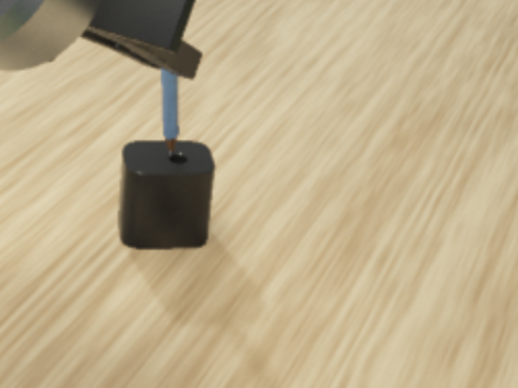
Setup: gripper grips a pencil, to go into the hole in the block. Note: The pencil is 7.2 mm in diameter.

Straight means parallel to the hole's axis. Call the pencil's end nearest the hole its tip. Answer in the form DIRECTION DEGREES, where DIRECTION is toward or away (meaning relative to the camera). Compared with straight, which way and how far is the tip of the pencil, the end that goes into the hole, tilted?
away 4

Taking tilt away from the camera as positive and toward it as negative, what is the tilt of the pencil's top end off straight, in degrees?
-4°

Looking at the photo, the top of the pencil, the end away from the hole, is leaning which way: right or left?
left

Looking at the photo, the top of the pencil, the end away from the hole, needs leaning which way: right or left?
right

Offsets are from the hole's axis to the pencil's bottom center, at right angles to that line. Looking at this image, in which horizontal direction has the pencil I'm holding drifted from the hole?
To the left.

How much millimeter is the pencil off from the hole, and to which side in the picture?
3 mm to the left

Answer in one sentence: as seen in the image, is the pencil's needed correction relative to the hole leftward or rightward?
Its needed correction is rightward.
